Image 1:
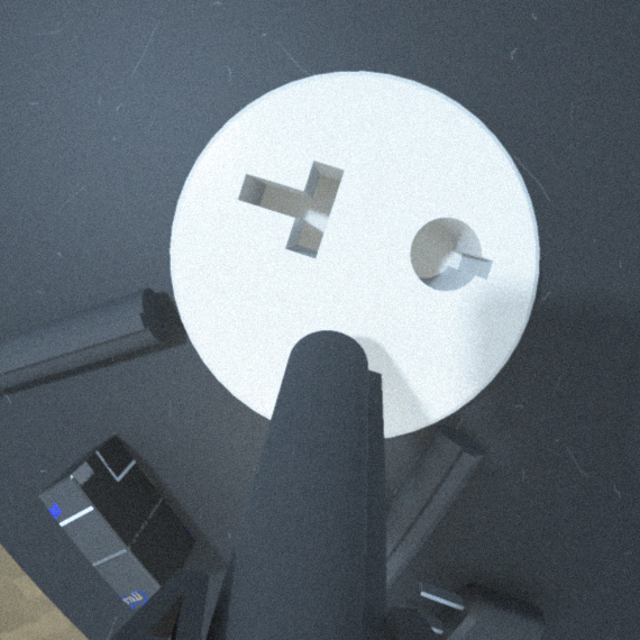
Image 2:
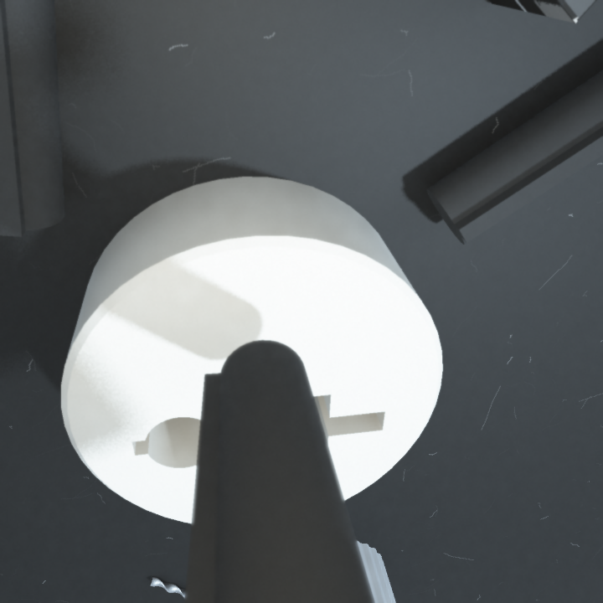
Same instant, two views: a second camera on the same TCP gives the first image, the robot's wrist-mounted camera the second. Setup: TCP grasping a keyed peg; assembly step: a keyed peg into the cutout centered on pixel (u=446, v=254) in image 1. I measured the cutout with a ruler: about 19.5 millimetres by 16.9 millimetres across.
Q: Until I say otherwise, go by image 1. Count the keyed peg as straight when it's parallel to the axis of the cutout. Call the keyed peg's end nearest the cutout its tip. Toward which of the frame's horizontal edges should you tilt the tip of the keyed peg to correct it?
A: Toward the bottom edge
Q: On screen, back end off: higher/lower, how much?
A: Lower, 13.9°
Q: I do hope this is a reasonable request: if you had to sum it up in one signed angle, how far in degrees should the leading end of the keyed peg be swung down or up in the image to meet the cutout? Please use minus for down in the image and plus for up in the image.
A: -13.9°
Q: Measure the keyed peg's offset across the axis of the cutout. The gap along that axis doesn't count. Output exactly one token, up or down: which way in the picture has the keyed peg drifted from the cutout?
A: down
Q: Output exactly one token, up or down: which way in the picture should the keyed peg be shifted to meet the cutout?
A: up
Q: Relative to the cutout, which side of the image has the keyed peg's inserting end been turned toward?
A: Right
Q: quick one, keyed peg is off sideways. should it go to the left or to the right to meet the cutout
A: to the right
